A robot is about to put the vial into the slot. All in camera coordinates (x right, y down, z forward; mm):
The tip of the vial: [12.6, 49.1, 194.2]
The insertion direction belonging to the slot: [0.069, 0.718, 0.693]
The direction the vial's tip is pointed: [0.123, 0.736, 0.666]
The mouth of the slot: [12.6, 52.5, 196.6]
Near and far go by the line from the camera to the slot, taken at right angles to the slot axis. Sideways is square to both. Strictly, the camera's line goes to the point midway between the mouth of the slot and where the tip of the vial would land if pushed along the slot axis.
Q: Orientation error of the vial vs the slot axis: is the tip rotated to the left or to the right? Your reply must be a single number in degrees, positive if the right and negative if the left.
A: +3
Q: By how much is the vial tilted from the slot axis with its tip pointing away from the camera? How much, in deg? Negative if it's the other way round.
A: -2
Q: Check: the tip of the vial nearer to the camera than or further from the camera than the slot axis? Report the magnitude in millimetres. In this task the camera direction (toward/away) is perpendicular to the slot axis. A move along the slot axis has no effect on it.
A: 0.6 mm further
